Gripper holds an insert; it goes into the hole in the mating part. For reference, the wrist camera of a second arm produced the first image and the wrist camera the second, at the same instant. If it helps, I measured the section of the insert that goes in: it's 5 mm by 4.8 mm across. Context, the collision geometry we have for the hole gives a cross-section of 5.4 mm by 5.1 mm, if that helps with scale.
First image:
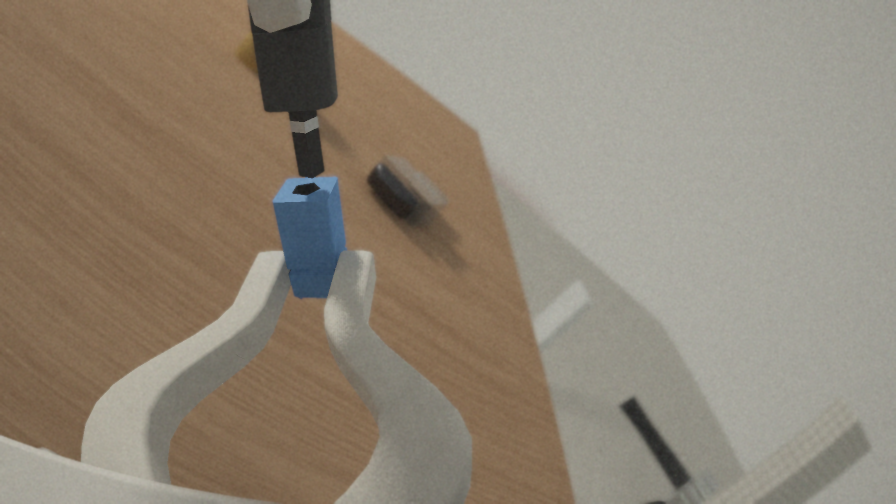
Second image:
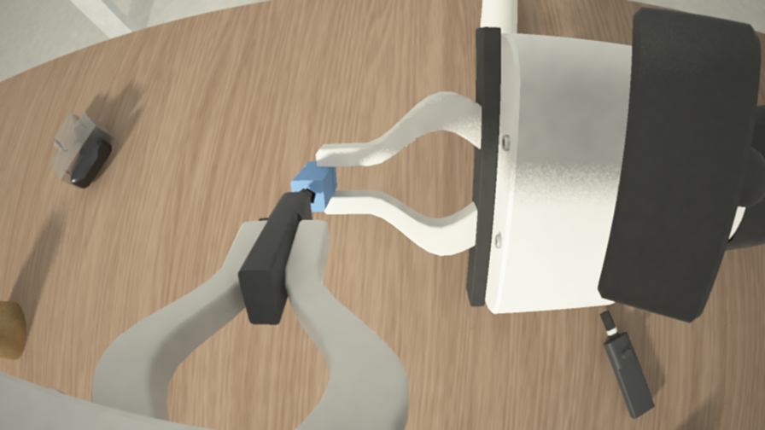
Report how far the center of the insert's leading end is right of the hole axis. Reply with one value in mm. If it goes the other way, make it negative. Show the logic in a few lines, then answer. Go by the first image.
Tip at x=311, y=172, hole at x=305, y=189
Gap along the axis ≈ 3.4 mm
Pushed straight in, it lands at x=314, y=188
Its miss has a component of 8.2 px right
Scale that way ≈ 5.12 px/mm
Offset = 8.2 / 5.12 = 1.6 mm
Final answer: 1.6
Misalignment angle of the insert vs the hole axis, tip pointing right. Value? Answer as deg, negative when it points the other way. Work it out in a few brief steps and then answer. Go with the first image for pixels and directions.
Tip at x=311, y=172
20 mm back along its center line: x=297, y=71
If it were straight, that would be at x=298, y=69
The difference has a component of 1.8 px left
At about 5.76 px/mm, that's 1.8 / 5.76 = 0.3 mm
Its back end leans asin(0.3 / 20) = 1° that way, so its tip points right
Final answer: 1
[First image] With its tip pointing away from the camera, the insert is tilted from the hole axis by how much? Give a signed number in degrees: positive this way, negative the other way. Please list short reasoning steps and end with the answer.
If it were straight, the insert would be seen about 67° from end-on
It's seen about 62° from end-on
Its back end leans 67 - 62 = 5° towards the camera, so its tip points away from the camera
Final answer: 5
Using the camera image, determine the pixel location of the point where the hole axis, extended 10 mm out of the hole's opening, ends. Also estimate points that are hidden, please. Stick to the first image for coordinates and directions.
x=298, y=140
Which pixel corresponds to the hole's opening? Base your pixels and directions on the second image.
x=308, y=196
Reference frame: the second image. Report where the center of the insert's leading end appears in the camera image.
x=304, y=195
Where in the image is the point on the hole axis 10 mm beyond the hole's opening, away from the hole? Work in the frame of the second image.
x=300, y=208
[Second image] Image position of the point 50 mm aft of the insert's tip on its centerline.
x=267, y=280
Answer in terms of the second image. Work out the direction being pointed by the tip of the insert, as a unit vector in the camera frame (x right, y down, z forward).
[-0.01, -0.39, 0.92]
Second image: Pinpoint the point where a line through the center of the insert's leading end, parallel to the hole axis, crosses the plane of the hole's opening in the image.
x=307, y=191
